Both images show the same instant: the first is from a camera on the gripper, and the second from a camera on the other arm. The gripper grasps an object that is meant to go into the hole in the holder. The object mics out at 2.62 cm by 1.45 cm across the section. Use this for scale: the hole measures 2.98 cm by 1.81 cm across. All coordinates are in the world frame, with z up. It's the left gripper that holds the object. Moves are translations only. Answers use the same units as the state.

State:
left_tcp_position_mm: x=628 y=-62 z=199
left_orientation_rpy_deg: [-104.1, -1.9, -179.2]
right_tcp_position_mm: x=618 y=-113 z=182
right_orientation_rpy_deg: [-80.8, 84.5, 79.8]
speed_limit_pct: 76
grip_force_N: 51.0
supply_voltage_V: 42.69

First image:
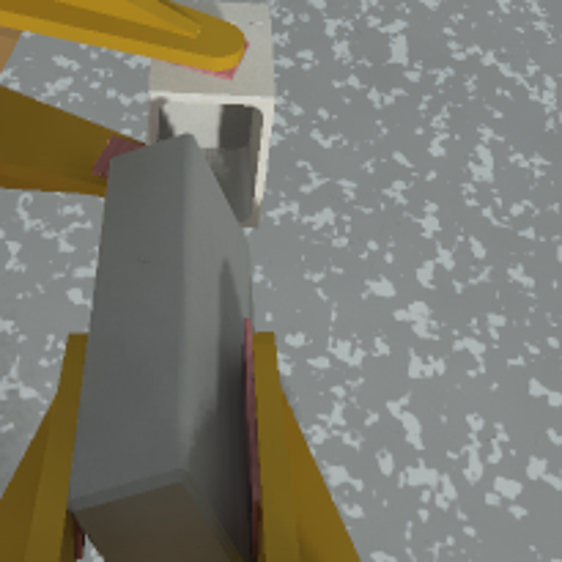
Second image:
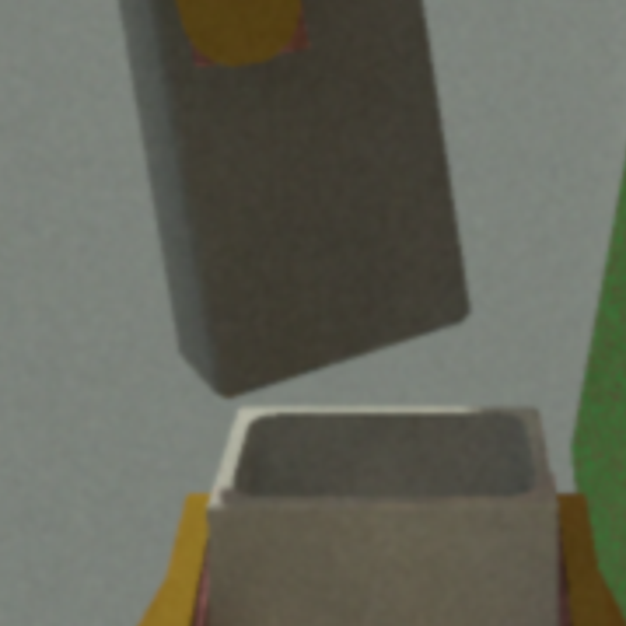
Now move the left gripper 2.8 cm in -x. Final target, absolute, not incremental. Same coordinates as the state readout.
x=600 y=-62 z=199
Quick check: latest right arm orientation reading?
[-80.8, 84.5, 79.8]
